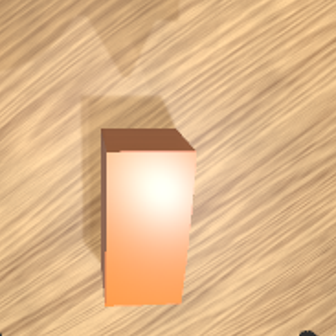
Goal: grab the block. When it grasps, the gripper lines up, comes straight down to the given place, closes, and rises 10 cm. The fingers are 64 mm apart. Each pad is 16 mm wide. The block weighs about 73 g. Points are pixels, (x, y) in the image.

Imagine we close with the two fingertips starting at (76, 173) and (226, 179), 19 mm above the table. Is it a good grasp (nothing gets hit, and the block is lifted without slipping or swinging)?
Yes.
